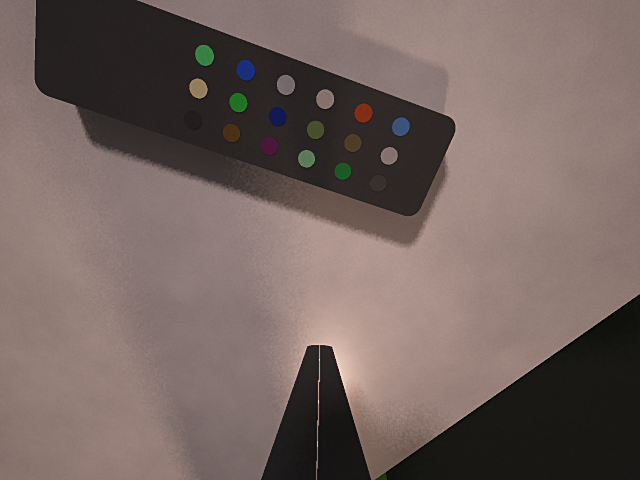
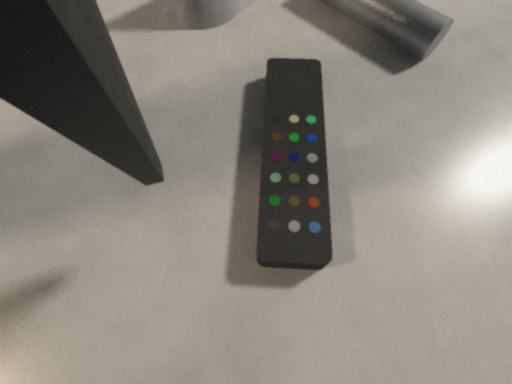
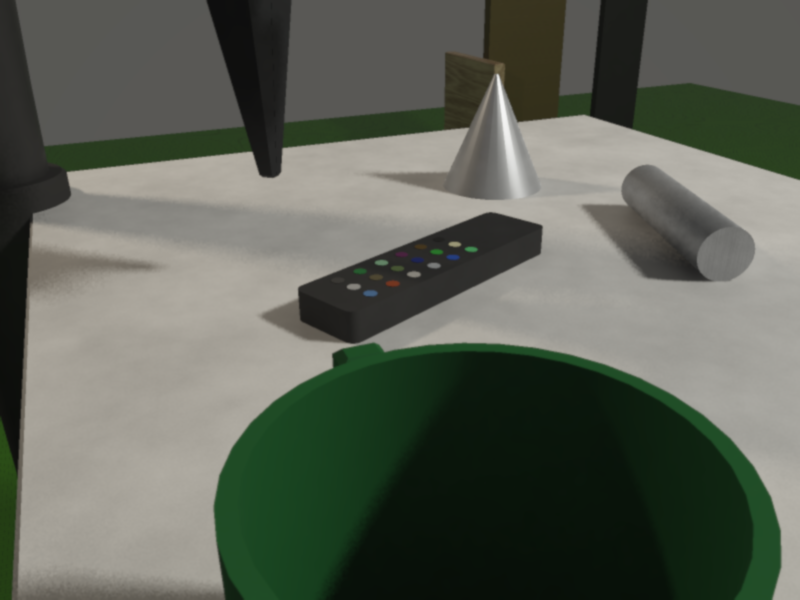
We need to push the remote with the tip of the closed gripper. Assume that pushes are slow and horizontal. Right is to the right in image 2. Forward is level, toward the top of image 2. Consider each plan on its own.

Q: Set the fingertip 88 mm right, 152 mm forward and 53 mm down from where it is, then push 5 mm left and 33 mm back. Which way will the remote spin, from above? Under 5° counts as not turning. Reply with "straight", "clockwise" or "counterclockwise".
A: straight

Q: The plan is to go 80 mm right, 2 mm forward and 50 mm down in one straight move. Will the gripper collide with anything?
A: Yes.

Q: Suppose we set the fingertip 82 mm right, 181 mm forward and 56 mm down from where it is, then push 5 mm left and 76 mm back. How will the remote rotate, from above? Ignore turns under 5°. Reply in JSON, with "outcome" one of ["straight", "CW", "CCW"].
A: {"outcome": "straight"}

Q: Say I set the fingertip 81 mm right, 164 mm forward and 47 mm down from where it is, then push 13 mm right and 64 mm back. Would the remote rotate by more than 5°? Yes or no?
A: Yes

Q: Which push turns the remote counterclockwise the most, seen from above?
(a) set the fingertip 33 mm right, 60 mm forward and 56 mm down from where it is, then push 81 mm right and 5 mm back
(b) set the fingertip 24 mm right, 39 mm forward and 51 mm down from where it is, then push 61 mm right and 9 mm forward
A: (b)

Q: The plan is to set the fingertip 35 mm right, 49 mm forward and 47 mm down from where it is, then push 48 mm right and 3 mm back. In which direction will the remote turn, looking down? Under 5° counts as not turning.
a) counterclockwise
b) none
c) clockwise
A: a

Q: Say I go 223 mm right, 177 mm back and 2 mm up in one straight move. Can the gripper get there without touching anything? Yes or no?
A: No

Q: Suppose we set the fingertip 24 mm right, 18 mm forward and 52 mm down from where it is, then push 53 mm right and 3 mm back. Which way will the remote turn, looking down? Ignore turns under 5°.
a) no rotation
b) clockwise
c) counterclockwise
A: c

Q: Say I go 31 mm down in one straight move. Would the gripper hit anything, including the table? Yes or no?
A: No

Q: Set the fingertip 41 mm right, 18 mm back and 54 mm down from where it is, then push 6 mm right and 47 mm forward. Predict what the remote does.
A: It slides along with almost no turn.

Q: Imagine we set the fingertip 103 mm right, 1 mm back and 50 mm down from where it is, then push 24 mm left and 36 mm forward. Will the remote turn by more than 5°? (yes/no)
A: yes

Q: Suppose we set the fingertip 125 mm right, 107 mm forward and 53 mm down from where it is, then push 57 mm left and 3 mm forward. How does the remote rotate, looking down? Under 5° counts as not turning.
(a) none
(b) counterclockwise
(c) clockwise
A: b

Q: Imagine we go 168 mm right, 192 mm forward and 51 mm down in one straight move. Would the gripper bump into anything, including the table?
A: Yes.
